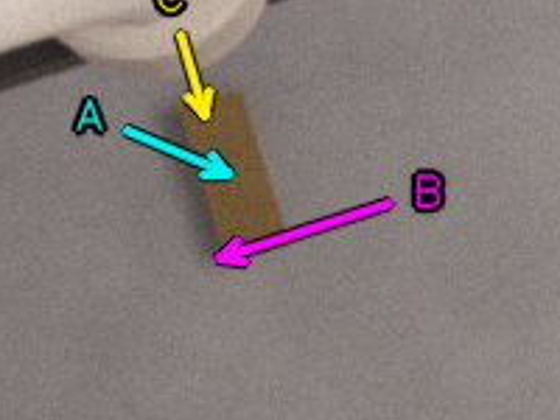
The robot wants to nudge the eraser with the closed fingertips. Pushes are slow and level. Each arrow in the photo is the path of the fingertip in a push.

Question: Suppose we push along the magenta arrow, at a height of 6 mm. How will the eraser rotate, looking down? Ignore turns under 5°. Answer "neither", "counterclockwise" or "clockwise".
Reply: clockwise
